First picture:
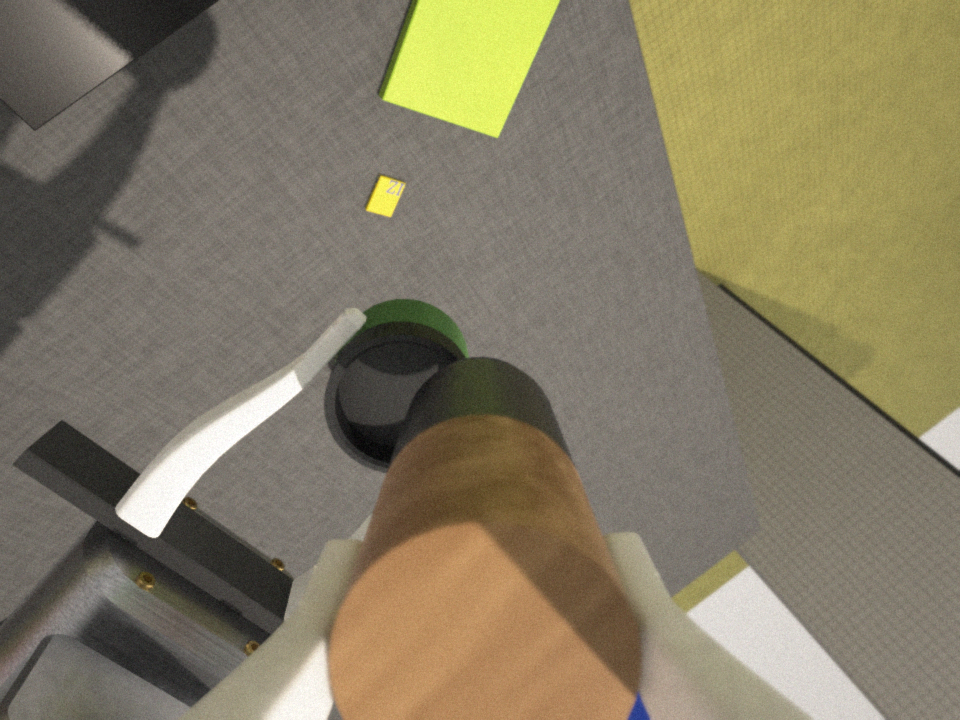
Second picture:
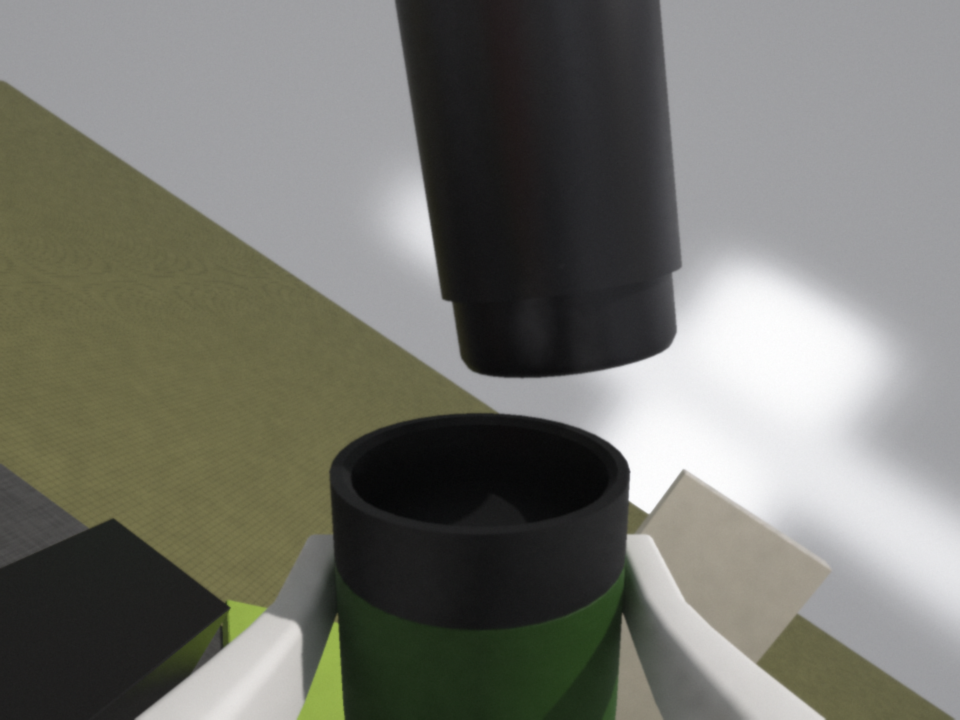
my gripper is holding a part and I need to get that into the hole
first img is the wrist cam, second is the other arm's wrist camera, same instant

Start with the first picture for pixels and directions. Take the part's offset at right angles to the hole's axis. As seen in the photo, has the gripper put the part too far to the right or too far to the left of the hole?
It has put it too far to the right.
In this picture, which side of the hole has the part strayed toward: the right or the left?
It has strayed toward the right.
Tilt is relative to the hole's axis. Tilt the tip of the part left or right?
Left
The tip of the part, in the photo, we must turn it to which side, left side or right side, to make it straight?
left
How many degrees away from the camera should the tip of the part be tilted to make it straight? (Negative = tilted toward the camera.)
-8°
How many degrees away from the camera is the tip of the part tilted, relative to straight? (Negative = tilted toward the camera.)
8°
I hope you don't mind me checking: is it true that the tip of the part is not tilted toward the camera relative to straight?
Yes
